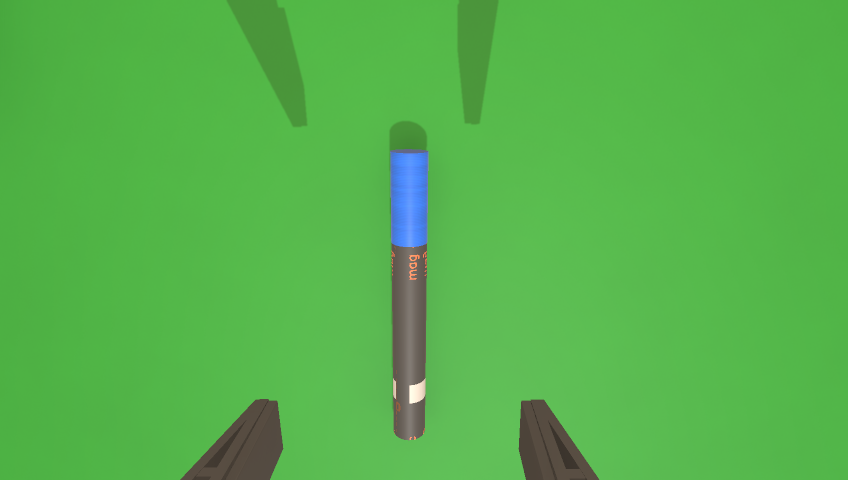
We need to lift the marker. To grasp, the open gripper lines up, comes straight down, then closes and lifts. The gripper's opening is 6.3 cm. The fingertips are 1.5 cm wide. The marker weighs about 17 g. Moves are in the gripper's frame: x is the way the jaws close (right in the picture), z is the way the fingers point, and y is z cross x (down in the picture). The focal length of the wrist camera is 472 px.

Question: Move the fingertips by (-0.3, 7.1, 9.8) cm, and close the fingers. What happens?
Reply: It's held firmly, and lifts cleanly.

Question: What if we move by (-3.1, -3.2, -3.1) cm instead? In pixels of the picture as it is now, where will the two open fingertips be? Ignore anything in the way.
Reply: (43, 391) and (385, 391)

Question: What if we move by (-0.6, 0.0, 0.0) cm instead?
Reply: (259, 424) and (497, 424)

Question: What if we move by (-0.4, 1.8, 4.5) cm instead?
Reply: (312, 385) and (483, 385)

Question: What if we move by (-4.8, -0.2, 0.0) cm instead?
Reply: (101, 418) and (336, 419)

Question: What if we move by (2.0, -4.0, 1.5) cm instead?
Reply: (357, 262) and (594, 260)

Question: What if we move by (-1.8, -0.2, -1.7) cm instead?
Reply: (178, 465) and (452, 466)

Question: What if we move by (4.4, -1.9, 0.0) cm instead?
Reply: (446, 360) and (701, 359)
